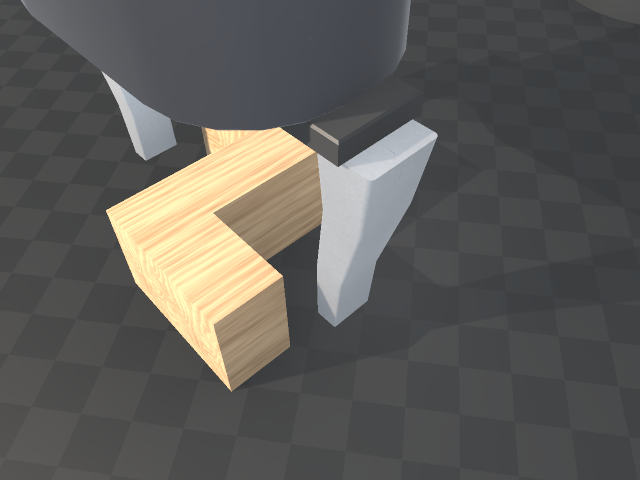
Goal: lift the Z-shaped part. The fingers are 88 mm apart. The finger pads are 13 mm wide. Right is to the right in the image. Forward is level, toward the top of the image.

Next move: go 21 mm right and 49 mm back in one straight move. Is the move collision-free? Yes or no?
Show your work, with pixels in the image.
Path of the gripper's tip: (237, 216) to (300, 352)
Height above the table: 13 mm to 13 mm
After 36 mm, a finger hits the Z-shaped part at (171, 228).
Answer: No
